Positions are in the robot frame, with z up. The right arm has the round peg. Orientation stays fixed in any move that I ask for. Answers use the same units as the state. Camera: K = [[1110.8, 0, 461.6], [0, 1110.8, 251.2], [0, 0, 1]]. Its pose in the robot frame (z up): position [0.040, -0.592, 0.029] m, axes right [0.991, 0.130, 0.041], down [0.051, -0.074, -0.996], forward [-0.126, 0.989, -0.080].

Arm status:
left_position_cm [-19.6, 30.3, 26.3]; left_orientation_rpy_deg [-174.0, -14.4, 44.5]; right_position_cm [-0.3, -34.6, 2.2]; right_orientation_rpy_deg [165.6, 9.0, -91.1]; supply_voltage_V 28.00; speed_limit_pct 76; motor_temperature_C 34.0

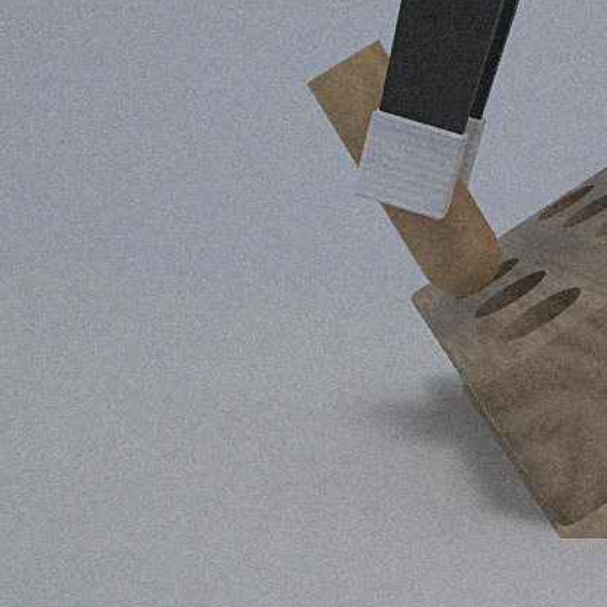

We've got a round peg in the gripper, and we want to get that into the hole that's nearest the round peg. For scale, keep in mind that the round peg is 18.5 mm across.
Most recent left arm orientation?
[-174.0, -14.4, 44.5]
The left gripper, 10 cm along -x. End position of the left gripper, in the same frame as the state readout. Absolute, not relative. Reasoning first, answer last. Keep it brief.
Now at [-19.6, 30.3, 26.3]
Move by [-10.0, 0.0, 0.0]
x: -19.6 - 10.0 = -29.6
y: 30.3 + 0.0 = 30.3
z: 26.3 + 0.0 = 26.3
Final answer: [-29.6, 30.3, 26.3]
